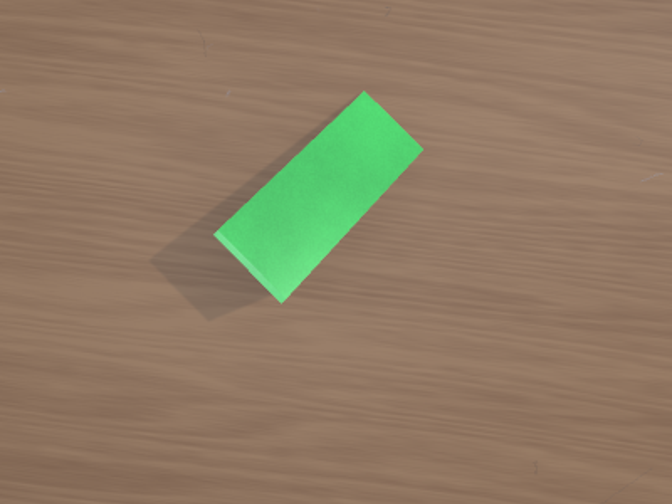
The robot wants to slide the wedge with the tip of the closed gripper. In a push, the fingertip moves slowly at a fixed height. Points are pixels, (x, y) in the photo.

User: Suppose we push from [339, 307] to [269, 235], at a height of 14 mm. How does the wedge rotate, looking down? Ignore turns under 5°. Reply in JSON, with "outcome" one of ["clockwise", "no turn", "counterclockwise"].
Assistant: {"outcome": "clockwise"}
